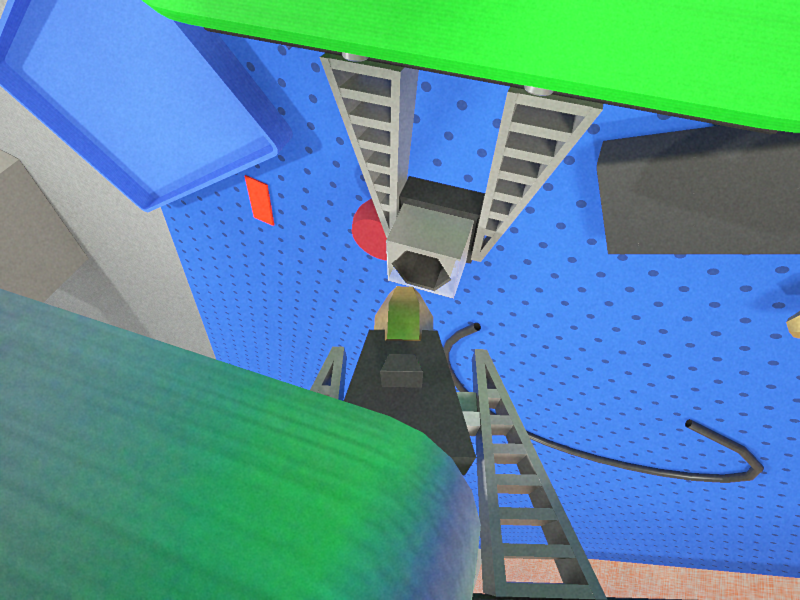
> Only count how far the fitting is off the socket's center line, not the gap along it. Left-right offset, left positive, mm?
1.9 mm
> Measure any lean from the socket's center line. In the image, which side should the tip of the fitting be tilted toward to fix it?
Right
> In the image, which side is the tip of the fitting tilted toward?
Left
